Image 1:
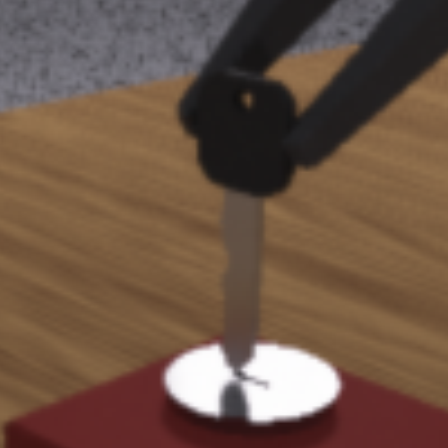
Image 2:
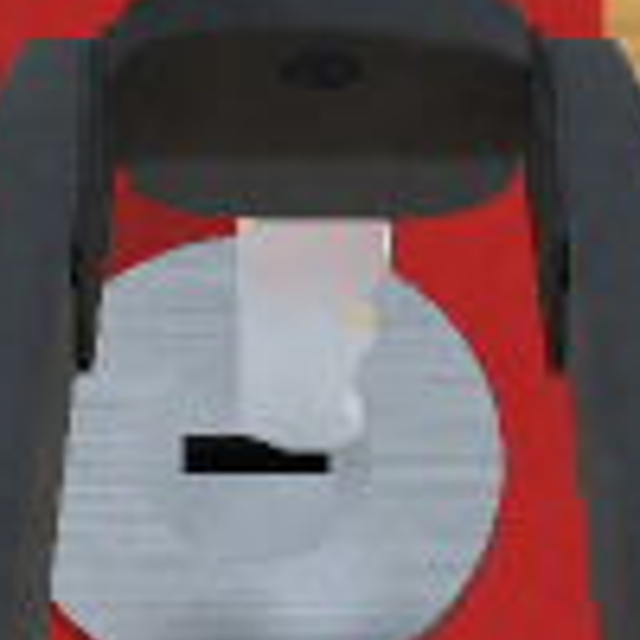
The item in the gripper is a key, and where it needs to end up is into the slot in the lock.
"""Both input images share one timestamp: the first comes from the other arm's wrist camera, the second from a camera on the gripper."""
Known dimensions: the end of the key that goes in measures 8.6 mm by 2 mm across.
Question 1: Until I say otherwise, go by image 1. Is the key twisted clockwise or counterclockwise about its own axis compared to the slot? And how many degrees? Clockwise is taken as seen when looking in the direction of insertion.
0°
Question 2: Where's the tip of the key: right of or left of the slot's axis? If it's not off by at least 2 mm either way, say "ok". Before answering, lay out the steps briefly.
Lower end at (234, 369), slot at (251, 379)
Gap along the axis ≈ 1.2 mm
Pushed straight in, it lands at (234, 375)
Its miss has a component of 17.3 px left
Scale that way ≈ 5.49 px/mm
Offset = 17.3 / 5.49 = 3.2 mm
Answer: left
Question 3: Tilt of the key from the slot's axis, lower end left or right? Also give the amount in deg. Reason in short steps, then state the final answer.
Lower end at (234, 369)
50 mm back along its center line: (247, 99)
If it were straight, that would be at (244, 101)
The difference has a component of 2.5 px right
At about 5.85 px/mm, that's 2.5 / 5.85 = 0.4 mm
Its back end leans asin(0.4 / 50) = 0° that way
Answer: 0°
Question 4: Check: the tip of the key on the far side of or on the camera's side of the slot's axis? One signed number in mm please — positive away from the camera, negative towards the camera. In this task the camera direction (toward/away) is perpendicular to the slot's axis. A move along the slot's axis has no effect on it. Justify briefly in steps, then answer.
Image 1: lower end at (234, 369), slot at (251, 379)
Image 2: lower end at (310, 436), slot at (255, 455)
Let g be the gap along the axis, d the offset away from image 1's camera, and s the offset to the right in image 1
s ≈ -3.1 mm
In image 1 it looks 1.8 mm out along the axis: 0.91 g + 0.42 d = 1.8
In image 2 it looks 1.0 mm out along the axis: 0.4 g - 0.72 d - 0.57 s = 1.0
Solving: g = 1.2 mm, d = 1.7 mm
Answer: +1.7
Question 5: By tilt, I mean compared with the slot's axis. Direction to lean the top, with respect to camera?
Toward the camera.
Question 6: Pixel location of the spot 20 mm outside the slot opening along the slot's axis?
(256, 276)
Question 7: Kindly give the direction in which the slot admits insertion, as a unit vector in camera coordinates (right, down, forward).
[-0.03, 0.92, 0.38]
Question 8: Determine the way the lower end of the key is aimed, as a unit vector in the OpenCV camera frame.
[-0.04, 0.93, 0.35]
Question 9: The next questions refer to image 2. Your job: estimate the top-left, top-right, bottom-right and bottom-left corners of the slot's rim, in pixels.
(182, 436), (328, 435), (328, 474), (181, 475)
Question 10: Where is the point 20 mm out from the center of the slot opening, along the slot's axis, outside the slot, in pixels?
(249, 315)
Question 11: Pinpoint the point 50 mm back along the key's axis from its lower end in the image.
(321, 44)
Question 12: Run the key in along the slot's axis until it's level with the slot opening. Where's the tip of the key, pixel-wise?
(310, 443)
